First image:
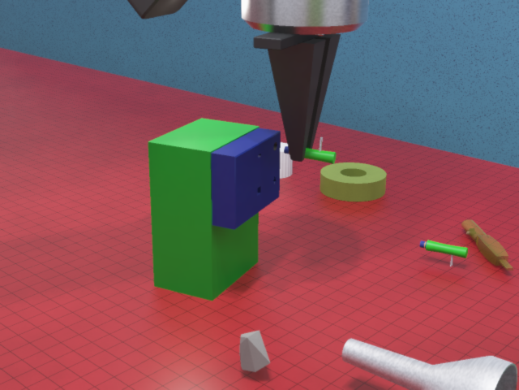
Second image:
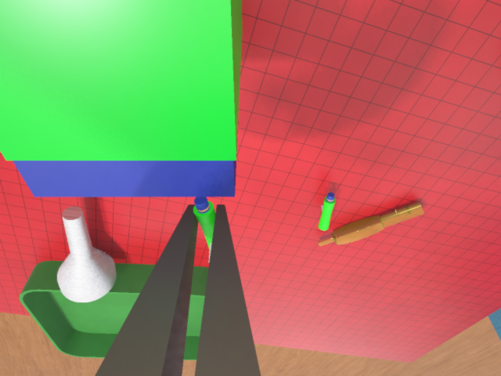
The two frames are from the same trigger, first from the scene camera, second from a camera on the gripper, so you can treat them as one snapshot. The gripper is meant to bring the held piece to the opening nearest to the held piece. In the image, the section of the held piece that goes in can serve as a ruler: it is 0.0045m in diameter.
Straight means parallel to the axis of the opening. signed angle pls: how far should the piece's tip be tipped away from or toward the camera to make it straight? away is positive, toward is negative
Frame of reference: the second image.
+2°

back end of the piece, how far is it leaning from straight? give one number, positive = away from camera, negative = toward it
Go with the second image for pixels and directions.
+2°

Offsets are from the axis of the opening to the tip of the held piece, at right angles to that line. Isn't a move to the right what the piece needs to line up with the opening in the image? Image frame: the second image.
Yes

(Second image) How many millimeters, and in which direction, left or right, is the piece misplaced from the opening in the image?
4 mm, left

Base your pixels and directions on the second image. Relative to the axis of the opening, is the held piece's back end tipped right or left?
right

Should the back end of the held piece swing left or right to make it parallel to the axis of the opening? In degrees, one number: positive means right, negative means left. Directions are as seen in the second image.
-8
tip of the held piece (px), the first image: [284, 149]
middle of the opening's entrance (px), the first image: [275, 146]
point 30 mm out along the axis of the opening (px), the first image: [320, 153]
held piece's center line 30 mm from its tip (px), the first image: [332, 157]
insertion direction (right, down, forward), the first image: [-0.89, -0.16, 0.42]
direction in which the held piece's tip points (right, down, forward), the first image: [-0.94, -0.18, 0.28]
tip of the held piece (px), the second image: [200, 199]
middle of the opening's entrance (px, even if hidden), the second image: [210, 181]
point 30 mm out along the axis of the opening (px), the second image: [216, 239]
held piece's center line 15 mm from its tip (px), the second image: [210, 226]
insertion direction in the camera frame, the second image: [0.00, -0.72, -0.69]
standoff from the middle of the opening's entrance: 8 mm
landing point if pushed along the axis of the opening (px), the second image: [197, 181]
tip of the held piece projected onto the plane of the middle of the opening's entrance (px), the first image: [272, 147]
